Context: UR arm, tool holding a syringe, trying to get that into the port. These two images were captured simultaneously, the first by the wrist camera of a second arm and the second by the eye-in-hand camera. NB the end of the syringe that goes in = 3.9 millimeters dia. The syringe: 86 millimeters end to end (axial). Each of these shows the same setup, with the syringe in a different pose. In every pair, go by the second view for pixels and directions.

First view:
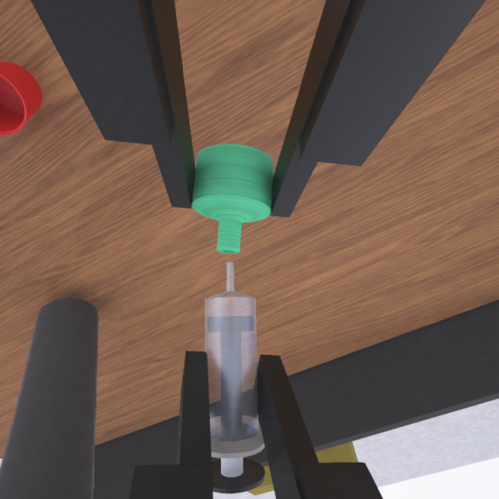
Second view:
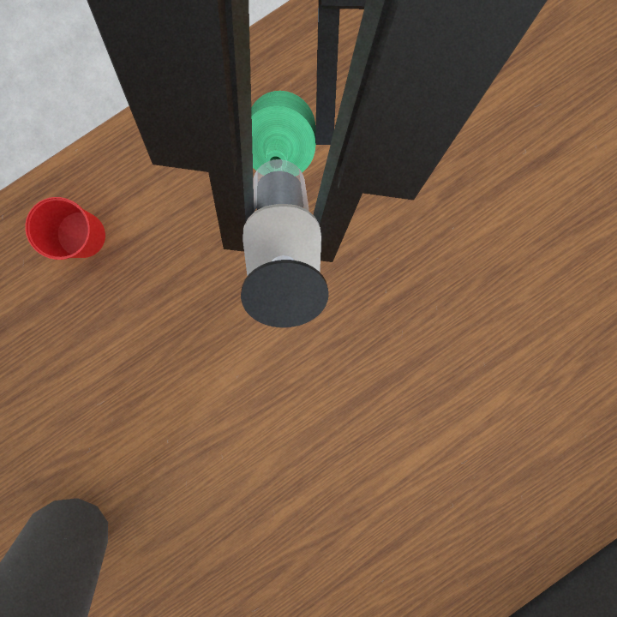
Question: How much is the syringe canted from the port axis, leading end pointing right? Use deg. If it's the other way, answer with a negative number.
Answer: -5

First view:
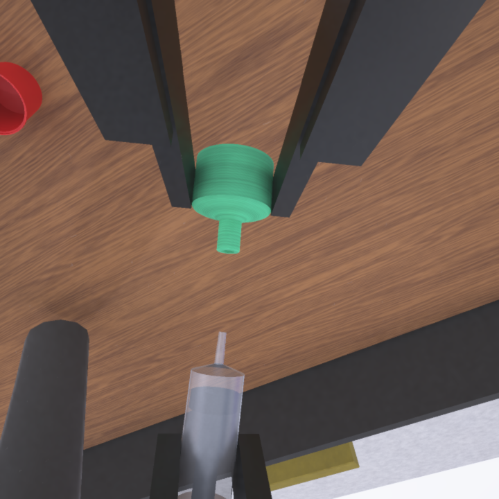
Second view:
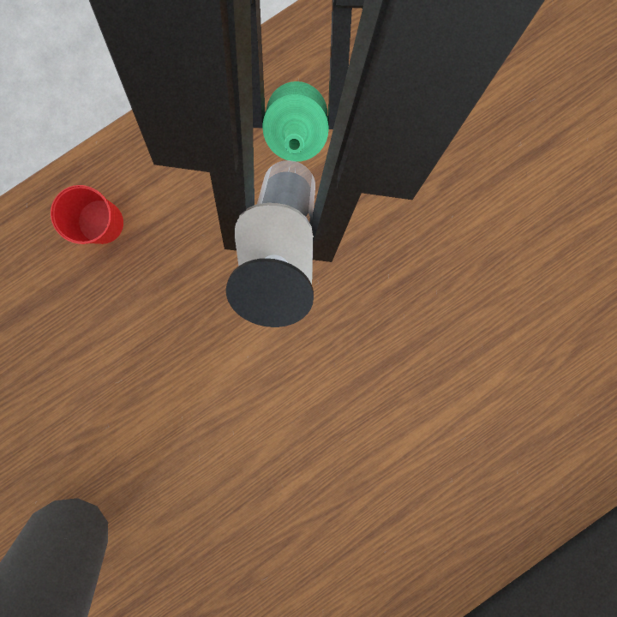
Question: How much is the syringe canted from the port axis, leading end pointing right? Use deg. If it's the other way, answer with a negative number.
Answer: 2

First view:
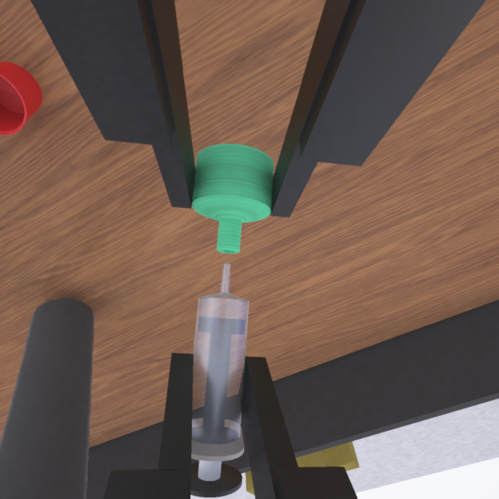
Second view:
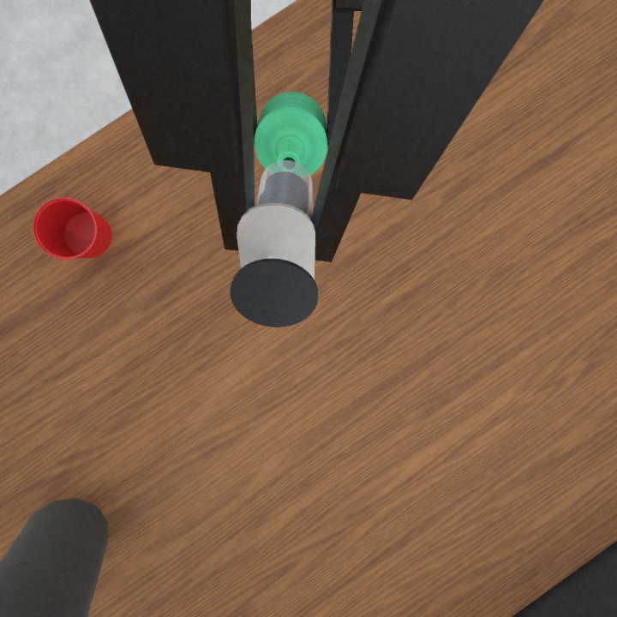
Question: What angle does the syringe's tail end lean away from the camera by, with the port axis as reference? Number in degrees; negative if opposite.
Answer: 0
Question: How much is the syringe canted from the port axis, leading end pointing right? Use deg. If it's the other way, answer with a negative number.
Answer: 0

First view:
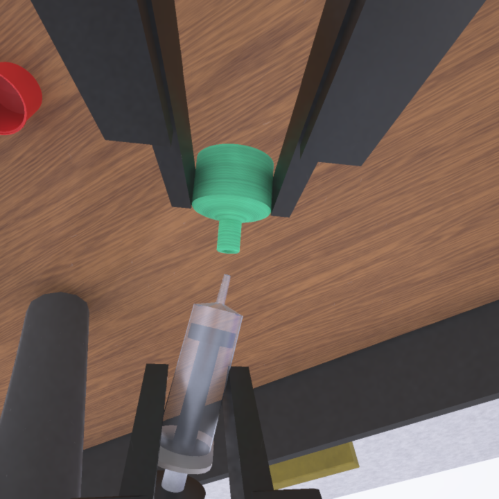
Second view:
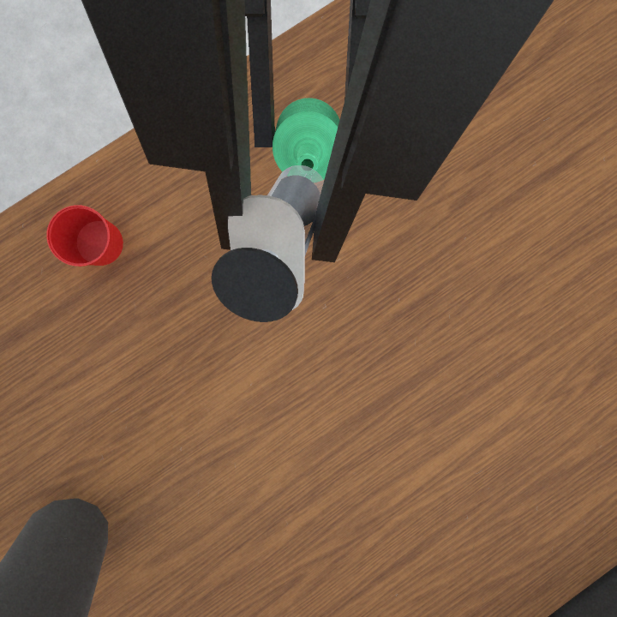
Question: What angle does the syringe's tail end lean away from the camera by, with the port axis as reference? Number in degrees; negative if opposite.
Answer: -1
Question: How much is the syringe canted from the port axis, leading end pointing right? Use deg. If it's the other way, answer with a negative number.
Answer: 10

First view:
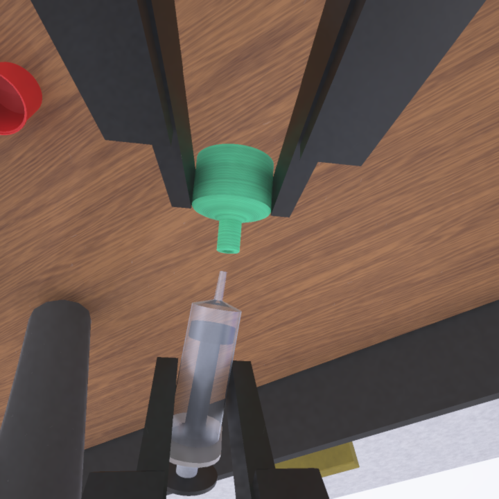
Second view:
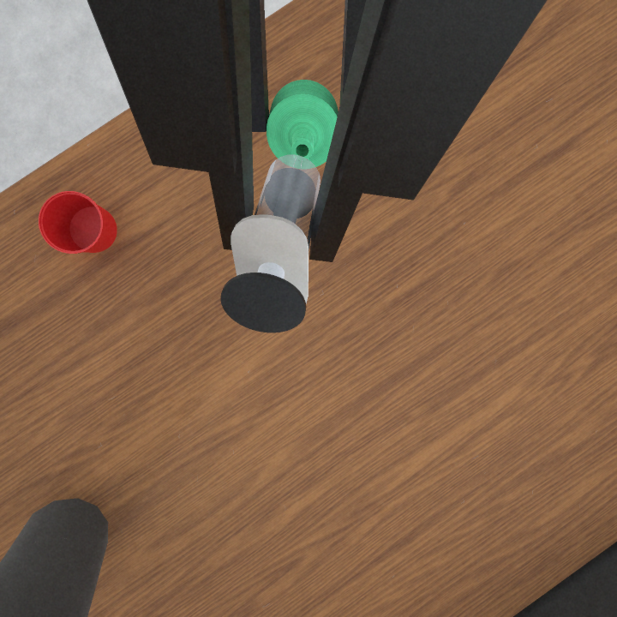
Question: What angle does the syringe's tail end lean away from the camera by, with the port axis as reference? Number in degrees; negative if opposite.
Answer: 6
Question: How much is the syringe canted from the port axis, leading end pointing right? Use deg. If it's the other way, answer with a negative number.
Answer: 5

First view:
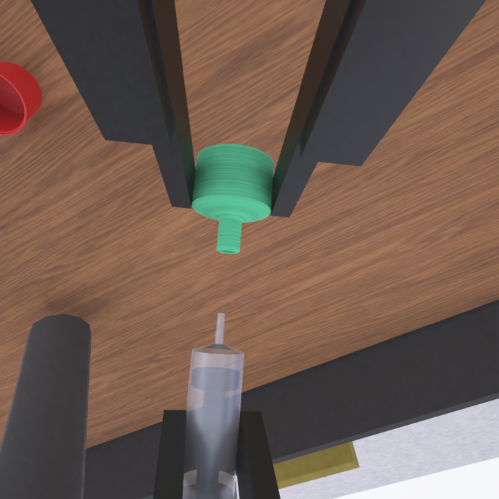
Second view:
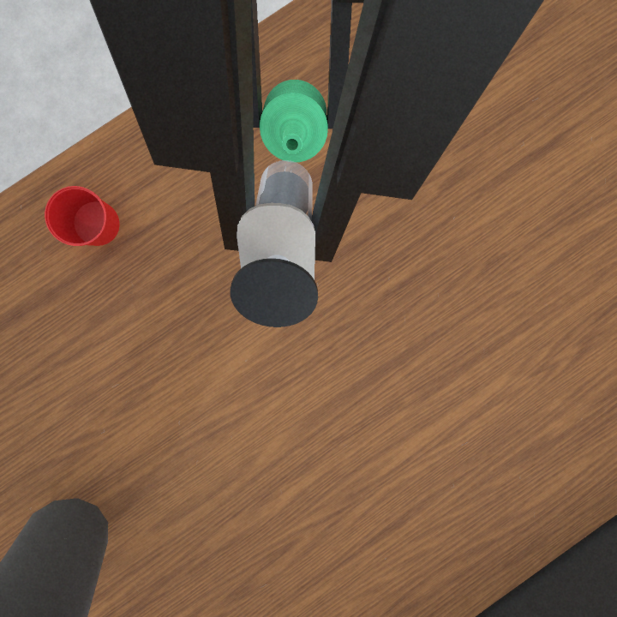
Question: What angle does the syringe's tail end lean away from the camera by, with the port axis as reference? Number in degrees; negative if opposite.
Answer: 0
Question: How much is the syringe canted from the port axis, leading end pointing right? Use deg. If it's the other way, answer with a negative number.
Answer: 0
